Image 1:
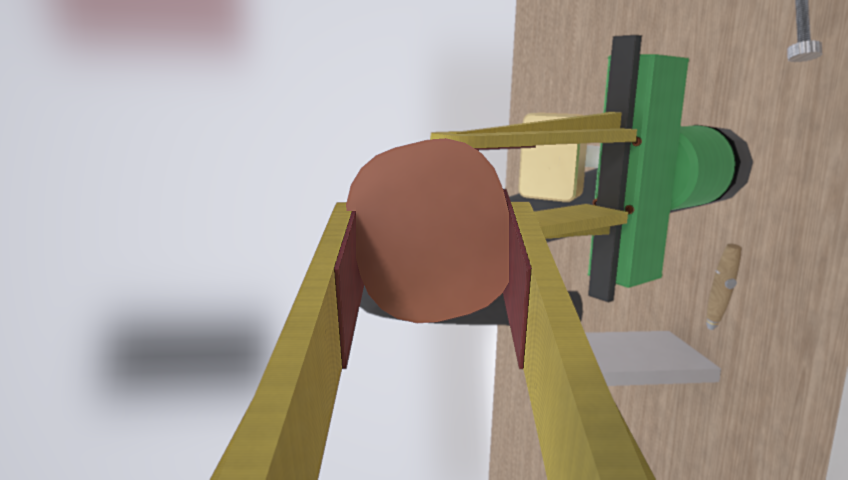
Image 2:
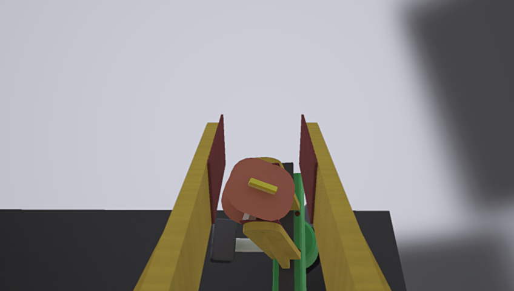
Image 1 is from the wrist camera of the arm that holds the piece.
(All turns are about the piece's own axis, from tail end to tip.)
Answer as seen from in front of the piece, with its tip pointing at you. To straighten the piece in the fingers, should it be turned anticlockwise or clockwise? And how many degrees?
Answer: 14° anticlockwise
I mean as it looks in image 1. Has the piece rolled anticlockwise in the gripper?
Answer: yes
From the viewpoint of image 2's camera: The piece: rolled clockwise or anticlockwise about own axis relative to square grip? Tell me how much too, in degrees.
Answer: 14° clockwise
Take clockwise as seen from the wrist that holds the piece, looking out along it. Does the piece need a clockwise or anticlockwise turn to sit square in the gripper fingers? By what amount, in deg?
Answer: 14° clockwise
